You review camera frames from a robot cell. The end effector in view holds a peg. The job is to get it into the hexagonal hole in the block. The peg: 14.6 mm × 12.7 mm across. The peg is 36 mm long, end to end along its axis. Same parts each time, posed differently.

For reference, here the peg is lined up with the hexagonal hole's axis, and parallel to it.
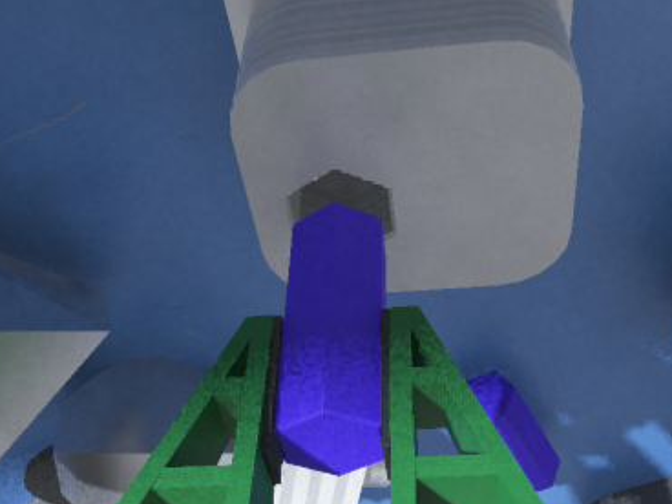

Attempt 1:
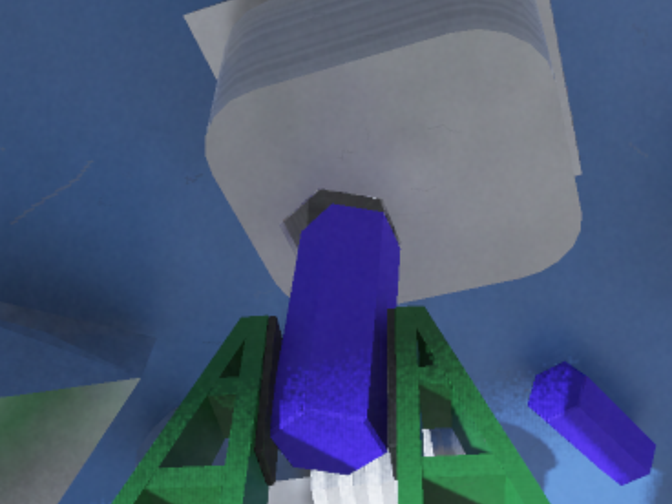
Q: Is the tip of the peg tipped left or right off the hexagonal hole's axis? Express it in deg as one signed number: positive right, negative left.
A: 3

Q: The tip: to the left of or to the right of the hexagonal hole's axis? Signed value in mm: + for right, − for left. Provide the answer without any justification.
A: 2

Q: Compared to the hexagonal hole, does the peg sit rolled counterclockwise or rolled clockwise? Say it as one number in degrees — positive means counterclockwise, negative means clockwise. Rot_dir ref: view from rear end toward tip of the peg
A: 3

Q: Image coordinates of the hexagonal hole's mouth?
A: (340,233)

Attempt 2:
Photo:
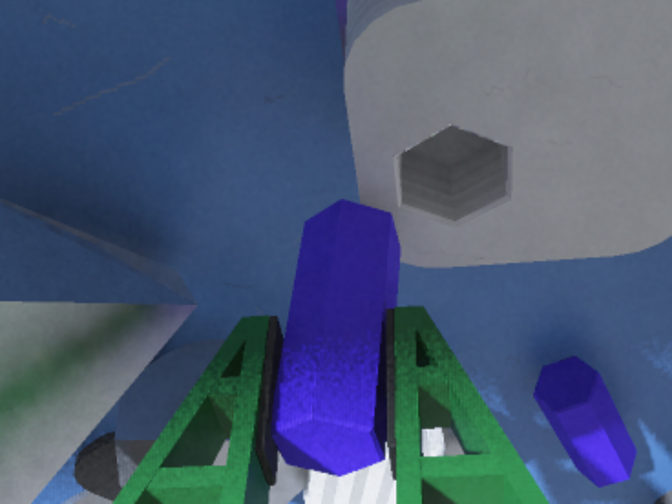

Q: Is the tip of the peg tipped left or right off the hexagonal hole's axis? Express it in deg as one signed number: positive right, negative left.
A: 4

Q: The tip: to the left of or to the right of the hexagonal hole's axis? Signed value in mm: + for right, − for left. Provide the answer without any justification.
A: -14

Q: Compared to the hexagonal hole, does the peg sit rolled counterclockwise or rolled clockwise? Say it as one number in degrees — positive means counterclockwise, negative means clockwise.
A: 6

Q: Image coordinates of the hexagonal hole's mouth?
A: (453,178)

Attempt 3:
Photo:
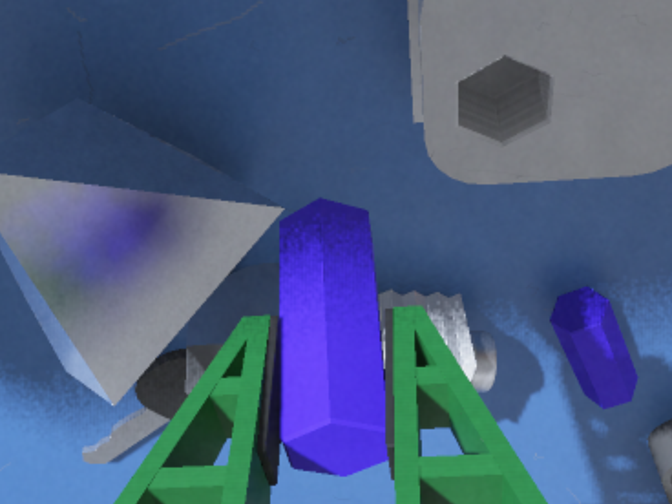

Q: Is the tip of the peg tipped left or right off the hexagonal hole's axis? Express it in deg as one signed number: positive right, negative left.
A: -4

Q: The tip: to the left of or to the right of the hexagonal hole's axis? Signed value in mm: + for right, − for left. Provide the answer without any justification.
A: -28

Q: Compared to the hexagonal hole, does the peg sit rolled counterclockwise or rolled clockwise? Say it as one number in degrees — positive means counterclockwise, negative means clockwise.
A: 1

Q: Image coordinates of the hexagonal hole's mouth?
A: (503,103)

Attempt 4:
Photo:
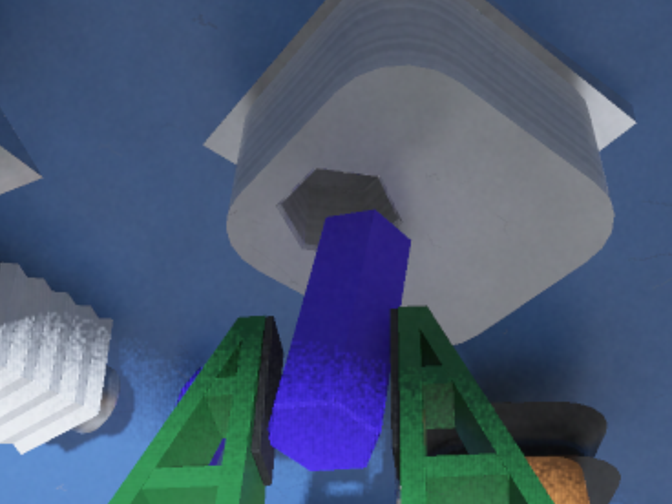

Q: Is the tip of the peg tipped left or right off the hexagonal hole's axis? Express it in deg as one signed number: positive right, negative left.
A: 7

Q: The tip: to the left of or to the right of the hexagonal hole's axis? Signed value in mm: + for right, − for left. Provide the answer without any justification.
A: 4

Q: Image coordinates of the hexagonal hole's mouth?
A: (339,214)

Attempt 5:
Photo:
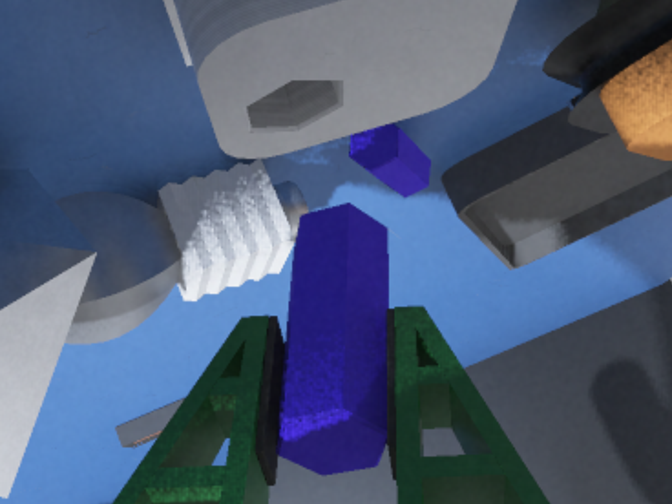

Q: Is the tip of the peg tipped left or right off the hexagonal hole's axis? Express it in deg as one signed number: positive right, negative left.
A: 14

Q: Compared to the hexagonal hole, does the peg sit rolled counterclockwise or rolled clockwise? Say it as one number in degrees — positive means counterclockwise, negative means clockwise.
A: -14

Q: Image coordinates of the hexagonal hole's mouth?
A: (294,107)

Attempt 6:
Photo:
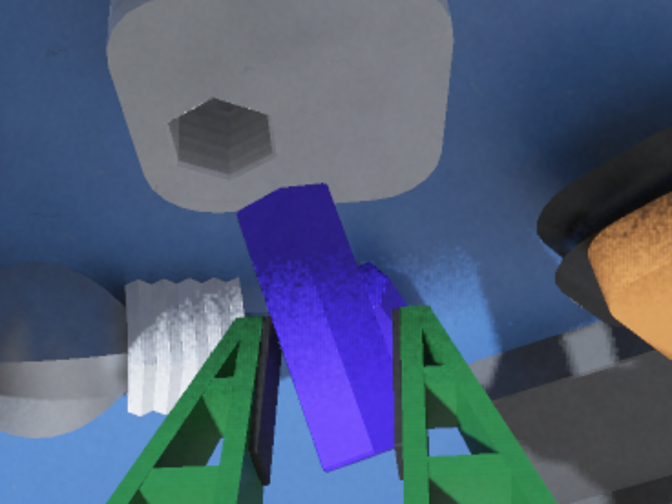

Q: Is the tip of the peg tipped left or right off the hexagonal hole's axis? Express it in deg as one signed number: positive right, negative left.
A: -16

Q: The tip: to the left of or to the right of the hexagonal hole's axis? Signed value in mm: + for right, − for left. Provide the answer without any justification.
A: 8

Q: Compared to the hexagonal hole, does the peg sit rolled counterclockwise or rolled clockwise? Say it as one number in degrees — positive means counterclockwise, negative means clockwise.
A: 1

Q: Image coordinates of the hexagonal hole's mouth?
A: (221,141)

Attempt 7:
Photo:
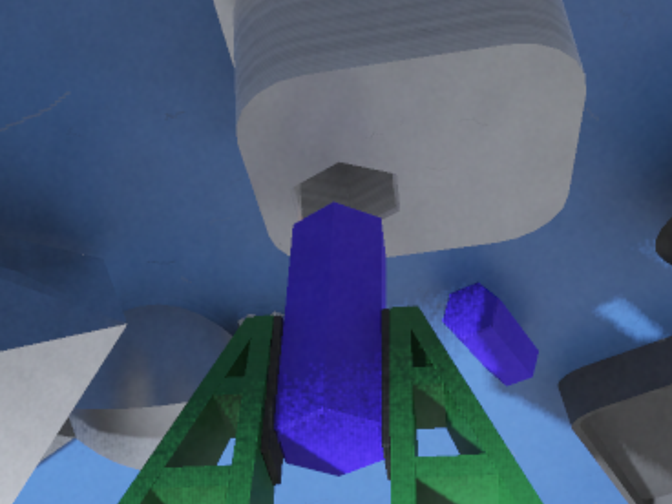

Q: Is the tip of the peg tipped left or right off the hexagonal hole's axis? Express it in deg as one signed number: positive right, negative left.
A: 5

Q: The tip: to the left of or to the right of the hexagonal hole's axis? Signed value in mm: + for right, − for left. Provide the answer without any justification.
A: -1

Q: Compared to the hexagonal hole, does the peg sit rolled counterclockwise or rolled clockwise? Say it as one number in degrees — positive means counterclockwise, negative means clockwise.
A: 0

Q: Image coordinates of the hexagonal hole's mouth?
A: (346,200)
